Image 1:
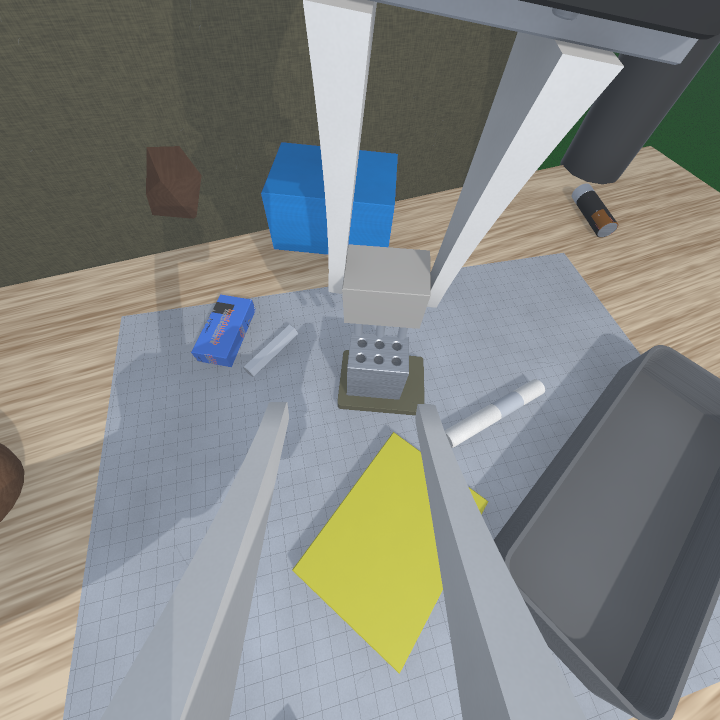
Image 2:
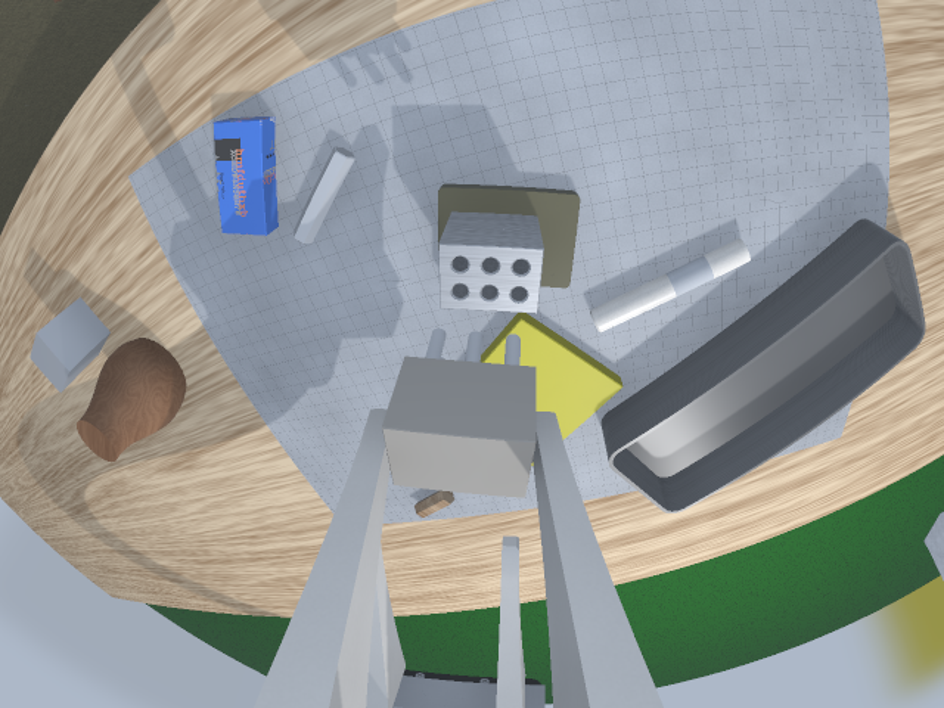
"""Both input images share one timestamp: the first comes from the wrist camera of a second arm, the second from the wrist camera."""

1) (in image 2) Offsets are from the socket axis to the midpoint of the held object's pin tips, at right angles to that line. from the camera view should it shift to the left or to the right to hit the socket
to the right
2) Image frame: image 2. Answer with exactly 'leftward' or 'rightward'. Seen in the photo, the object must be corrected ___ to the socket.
rightward
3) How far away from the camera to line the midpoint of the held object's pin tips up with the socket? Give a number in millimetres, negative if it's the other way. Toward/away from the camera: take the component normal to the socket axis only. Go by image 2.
-7
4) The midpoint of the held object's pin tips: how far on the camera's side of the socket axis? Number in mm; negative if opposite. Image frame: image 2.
-7
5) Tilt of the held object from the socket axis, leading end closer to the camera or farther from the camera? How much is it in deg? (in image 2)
5 degrees closer
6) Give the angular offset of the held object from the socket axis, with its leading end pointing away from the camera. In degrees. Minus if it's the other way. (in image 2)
-5
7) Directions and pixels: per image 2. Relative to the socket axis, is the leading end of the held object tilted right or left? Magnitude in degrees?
1 degree right
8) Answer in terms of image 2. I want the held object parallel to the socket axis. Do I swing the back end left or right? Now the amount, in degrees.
1 degree right
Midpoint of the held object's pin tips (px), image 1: [380, 324]
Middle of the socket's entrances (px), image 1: [379, 351]
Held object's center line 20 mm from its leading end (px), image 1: [383, 304]
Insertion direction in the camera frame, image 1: [-0.05, 0.50, 0.86]
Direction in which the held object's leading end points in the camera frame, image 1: [-0.01, 0.42, 0.91]
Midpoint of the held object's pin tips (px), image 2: [475, 351]
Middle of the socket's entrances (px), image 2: [489, 279]
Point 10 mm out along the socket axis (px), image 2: [488, 290]
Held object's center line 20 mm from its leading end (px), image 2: [469, 393]
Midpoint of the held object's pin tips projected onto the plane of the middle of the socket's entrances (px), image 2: [482, 295]
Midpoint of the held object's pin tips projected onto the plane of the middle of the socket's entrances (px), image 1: [374, 360]
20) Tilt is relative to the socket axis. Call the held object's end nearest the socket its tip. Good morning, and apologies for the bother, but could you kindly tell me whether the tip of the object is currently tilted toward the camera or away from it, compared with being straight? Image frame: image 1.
Away
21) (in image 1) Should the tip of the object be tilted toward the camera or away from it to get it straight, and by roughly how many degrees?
Toward the camera, 5°
